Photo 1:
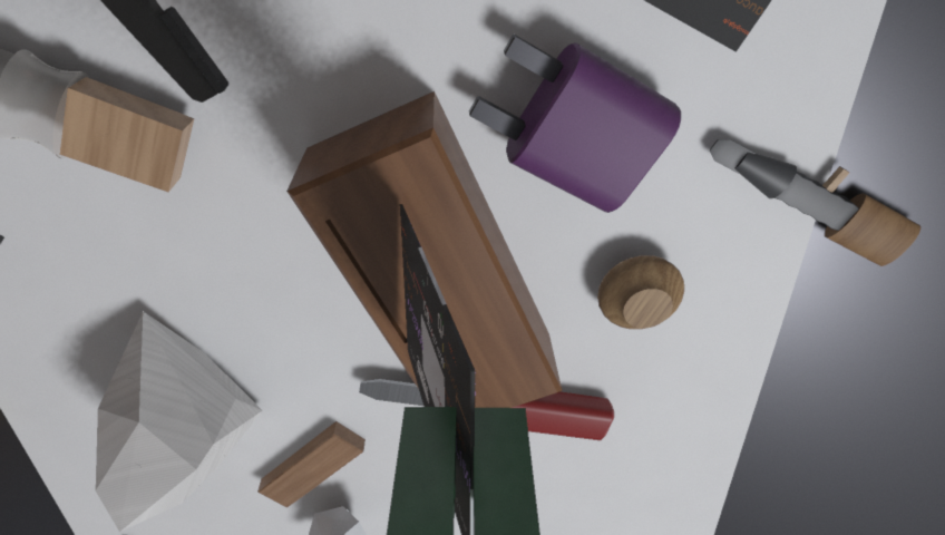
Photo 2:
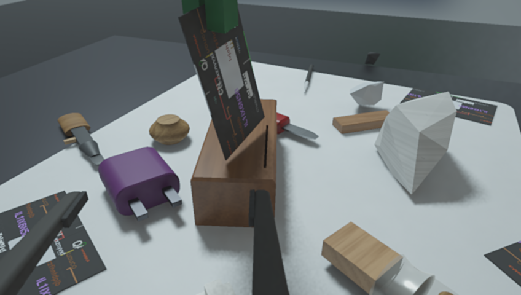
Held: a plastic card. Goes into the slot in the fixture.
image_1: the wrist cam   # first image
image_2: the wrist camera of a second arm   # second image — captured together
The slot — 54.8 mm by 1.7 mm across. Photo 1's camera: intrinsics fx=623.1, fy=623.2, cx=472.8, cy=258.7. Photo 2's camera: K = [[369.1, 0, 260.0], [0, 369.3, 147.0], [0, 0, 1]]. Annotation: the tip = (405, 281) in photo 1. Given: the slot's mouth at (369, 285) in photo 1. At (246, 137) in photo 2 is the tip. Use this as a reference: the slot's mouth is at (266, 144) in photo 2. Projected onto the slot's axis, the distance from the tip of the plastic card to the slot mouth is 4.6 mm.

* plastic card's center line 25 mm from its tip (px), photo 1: (419, 322)
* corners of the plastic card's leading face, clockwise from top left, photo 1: (399, 208), (402, 207), (409, 347), (407, 347)
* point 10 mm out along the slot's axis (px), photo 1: (366, 303)
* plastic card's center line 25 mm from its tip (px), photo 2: (237, 103)
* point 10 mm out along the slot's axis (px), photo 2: (266, 131)
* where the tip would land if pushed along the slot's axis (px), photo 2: (246, 143)
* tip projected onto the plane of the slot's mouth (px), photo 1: (405, 273)

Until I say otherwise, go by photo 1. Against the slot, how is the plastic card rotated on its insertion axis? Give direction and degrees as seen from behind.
Clockwise 24°

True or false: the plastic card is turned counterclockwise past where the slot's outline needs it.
False

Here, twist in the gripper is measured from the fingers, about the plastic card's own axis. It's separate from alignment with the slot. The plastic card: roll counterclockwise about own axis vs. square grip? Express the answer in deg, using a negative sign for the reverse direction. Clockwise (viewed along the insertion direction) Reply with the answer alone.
1

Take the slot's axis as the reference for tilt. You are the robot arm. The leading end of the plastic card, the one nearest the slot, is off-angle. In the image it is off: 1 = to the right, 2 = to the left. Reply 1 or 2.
2

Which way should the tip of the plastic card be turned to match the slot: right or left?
Right

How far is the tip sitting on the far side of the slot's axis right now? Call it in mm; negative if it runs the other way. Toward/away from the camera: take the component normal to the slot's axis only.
-6.5

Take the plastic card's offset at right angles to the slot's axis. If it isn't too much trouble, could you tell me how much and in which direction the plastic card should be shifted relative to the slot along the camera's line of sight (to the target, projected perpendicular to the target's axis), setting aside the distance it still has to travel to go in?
6.5 mm away from the camera

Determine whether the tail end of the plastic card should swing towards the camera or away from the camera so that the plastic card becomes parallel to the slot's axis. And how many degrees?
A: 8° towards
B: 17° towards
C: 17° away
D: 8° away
D

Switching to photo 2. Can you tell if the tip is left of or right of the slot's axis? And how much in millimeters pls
12.9 mm left

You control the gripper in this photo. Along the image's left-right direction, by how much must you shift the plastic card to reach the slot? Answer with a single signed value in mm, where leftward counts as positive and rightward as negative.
-12.9 mm
